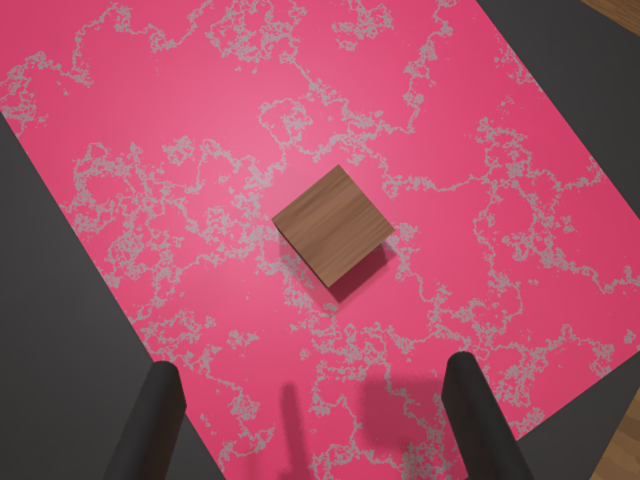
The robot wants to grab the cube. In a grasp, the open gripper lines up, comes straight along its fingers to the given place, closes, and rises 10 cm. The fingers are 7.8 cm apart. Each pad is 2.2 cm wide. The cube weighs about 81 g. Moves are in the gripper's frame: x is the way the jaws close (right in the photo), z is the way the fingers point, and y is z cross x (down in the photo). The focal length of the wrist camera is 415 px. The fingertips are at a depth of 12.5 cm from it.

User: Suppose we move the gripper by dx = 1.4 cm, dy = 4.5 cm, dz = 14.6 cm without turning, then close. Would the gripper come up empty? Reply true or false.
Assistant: true
